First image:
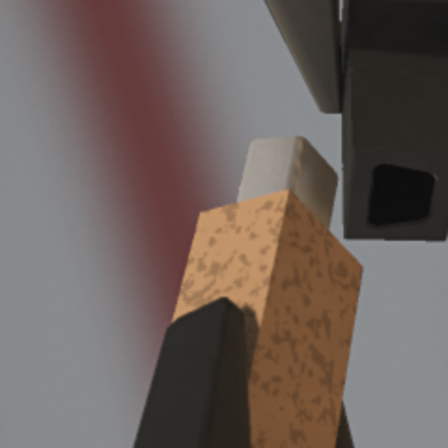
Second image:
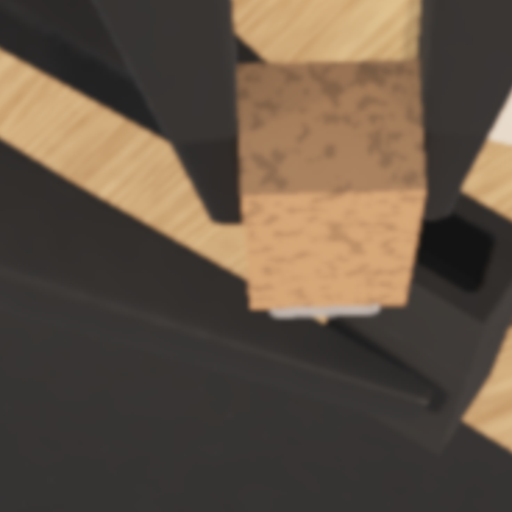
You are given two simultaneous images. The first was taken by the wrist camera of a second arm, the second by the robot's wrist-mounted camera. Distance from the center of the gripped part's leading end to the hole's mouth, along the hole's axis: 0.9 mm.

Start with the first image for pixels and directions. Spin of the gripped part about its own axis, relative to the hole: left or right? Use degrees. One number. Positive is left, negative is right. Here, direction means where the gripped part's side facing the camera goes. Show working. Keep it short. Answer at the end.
Across its leading end, its midline runs from (277, 168) to (321, 156)
Matched to the hole, that would run from (273, 158) to (325, 166)
So it's rolled about 35° left
So: +35
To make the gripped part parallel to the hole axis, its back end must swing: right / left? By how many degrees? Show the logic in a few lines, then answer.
Leading end at (299, 162)
30 mm back along its center line: (254, 380)
If it were straight, that would be at (297, 380)
The difference has a component of 43.5 px left
At about 9.34 px/mm, that's 43.5 / 9.34 = 4.7 mm
Its back end leans asin(4.7 / 30) = 9° that way, so its leading end points right
So: right, 9 degrees
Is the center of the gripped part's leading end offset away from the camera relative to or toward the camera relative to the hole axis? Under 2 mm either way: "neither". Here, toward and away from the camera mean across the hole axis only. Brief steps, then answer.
The first image: leading end at (299, 162), hole at (402, 198)
The second image: leading end at (324, 287), hole at (443, 239)
Let g be the gap along the axis, d the offset away from the first image's camera, and s the offset to the right in the first image
s ≈ -12.6 mm
In the first image it looks -5.0 mm out along the axis: 0.79 g + 0.61 d + 0.03 s = -5.0
In the second image it looks -11.2 mm across the axis (right is positive): 0.98 d + 0.21 s = -11.2
Solving: g = 0.9 mm, d = -8.7 mm
So: toward
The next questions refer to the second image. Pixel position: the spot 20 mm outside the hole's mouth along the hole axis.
(470, 143)
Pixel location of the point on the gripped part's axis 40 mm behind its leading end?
(330, 135)
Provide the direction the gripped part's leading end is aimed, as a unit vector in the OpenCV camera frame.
[-0.04, 0.20, 0.98]
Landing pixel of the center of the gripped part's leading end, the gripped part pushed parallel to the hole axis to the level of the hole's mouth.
(323, 291)
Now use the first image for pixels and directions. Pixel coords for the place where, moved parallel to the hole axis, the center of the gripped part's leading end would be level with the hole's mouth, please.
(299, 156)
